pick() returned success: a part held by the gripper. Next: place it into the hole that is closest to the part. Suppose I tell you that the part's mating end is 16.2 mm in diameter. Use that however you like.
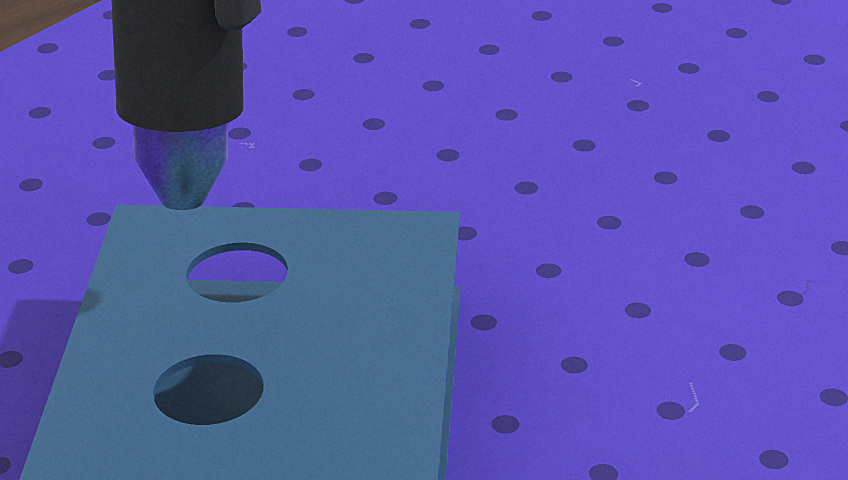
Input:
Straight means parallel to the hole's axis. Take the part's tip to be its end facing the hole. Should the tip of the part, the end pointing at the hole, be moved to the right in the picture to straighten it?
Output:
Yes

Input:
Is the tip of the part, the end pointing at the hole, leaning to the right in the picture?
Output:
No

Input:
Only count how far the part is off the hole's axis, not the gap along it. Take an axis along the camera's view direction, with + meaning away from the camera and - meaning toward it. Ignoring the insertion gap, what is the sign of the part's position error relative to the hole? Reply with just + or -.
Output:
-

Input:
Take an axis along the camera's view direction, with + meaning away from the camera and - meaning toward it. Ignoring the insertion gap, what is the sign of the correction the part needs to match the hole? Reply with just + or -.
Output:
+

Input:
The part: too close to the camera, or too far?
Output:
Too close

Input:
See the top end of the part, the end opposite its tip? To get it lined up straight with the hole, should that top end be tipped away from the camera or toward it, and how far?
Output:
Toward the camera, 9 degrees.

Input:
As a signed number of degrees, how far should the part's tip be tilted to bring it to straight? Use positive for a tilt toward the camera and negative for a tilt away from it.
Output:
-9°

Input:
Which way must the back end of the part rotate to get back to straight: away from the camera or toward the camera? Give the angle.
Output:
Toward the camera, 9°

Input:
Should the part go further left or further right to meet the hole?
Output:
right

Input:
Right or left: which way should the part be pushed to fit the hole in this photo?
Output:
It should be pushed to the right.
